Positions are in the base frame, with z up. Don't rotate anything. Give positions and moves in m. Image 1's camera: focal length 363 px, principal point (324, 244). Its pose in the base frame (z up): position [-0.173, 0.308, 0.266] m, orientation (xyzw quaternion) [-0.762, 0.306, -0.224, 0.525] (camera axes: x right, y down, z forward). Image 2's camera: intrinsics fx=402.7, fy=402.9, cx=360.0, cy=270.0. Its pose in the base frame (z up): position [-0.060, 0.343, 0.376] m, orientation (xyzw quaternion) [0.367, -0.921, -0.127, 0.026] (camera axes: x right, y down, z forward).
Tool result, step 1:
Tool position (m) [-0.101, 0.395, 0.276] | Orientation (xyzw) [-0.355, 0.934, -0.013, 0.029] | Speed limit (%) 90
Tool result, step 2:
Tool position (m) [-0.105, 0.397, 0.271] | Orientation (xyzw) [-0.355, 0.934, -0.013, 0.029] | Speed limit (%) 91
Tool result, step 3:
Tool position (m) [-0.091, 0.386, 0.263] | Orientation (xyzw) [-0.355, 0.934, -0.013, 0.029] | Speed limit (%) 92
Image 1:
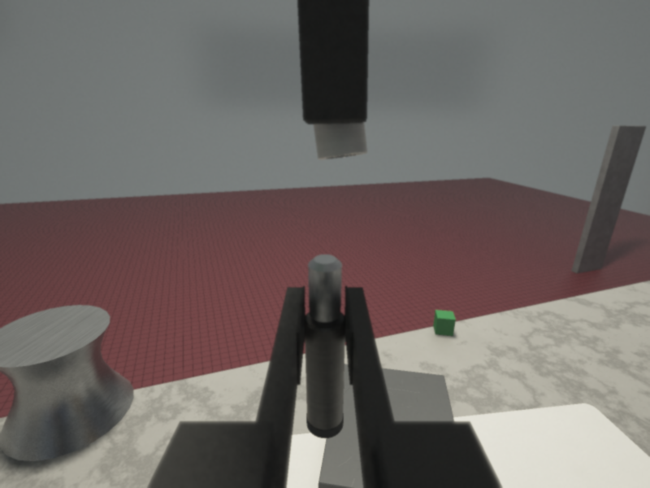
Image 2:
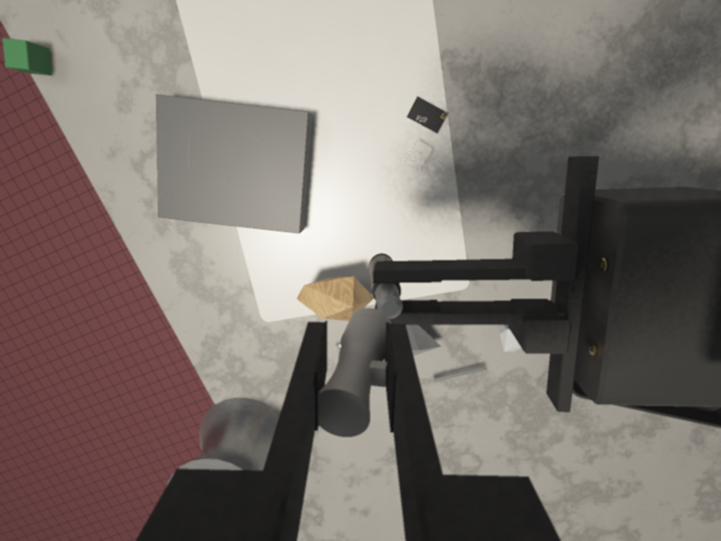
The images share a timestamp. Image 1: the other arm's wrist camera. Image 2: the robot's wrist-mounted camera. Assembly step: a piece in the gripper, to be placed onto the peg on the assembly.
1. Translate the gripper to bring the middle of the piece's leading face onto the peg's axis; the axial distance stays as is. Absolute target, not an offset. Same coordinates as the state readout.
[-0.101, 0.384, 0.263]
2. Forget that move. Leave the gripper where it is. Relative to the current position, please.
[0.000, 0.000, 0.000]
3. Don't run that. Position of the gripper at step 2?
[-0.105, 0.397, 0.271]
